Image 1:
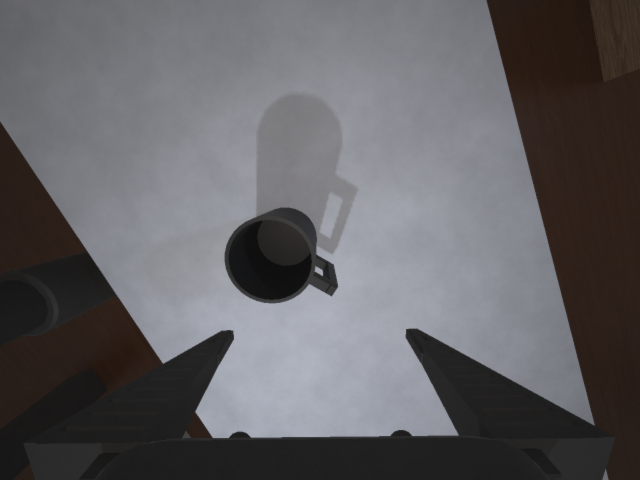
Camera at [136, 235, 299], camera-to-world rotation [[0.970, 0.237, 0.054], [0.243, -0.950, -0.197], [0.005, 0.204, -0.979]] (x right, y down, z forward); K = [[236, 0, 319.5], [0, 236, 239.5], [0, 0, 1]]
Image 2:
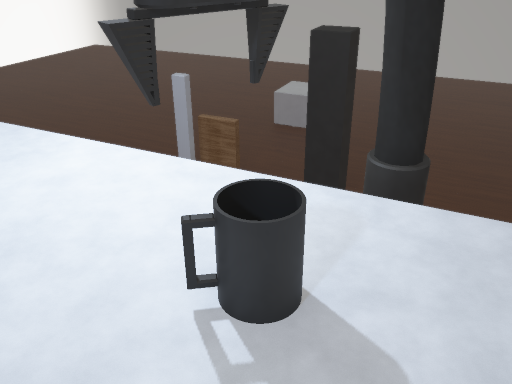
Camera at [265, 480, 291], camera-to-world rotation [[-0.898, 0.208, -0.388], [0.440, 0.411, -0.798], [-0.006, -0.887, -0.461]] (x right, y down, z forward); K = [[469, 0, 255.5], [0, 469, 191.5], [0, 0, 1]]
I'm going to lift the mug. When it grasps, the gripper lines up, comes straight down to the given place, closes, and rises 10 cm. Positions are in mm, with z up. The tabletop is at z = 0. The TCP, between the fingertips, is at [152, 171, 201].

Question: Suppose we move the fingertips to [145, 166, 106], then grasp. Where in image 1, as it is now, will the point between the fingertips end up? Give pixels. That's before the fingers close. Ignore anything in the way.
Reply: [309, 271]

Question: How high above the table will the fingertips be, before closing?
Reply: 106 mm

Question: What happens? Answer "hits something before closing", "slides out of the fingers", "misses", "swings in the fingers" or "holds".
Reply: misses
